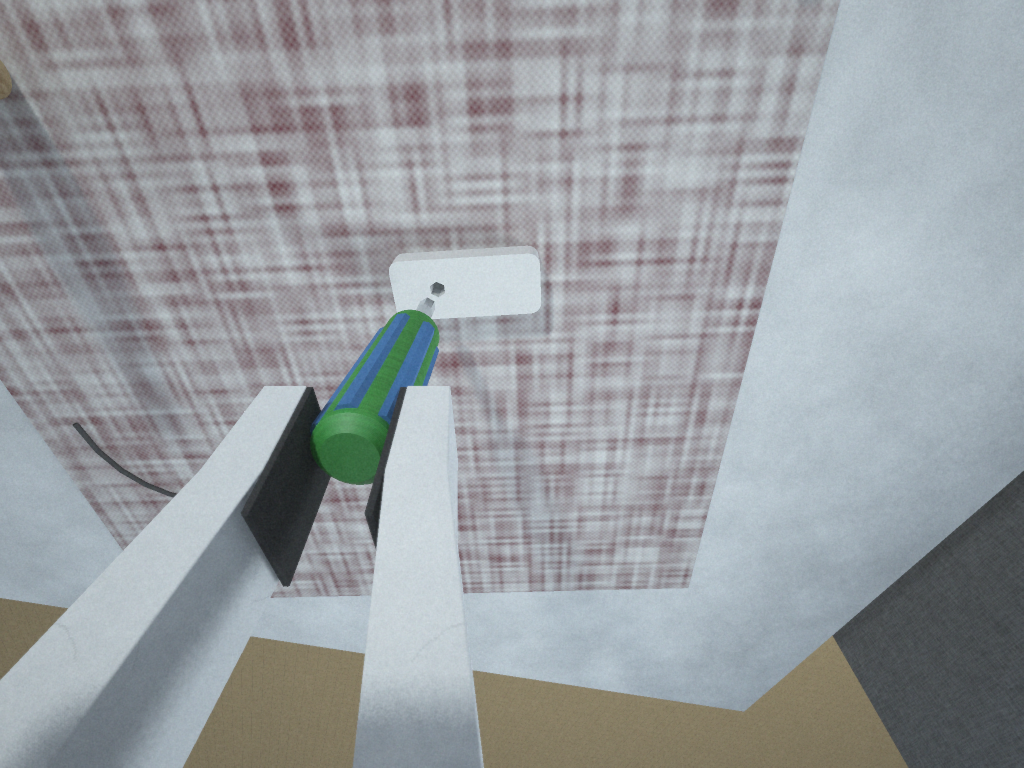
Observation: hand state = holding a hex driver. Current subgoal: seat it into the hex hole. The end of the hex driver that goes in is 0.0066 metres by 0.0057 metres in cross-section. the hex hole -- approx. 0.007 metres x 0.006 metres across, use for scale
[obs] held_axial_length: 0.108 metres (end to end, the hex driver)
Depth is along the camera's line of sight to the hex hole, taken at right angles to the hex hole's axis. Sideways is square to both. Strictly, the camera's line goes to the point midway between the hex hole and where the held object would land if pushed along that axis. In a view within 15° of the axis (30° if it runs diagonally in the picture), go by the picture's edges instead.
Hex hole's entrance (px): x=437, y=289
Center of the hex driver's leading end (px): x=427, y=304
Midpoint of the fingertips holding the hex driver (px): x=367, y=425
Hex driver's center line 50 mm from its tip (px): x=404, y=351
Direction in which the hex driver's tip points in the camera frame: [-0.01, -0.44, 0.90]
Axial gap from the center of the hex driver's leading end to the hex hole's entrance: 9.7 mm
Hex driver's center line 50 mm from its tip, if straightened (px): x=404, y=366
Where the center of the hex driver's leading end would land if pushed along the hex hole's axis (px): x=431, y=295
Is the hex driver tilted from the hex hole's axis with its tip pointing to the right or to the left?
Right
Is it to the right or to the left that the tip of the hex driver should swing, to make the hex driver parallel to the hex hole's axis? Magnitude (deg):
Left, 2°
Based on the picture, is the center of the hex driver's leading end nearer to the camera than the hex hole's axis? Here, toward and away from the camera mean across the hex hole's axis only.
No
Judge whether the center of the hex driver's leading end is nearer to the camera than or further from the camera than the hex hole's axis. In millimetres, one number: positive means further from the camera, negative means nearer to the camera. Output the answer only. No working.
+3.7
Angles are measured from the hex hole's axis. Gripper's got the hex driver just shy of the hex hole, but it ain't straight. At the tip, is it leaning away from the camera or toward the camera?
Away
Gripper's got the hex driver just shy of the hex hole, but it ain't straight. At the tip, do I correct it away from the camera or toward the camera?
Toward
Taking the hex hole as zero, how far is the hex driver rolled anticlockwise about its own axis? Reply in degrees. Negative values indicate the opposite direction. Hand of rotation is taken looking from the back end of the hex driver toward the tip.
-4
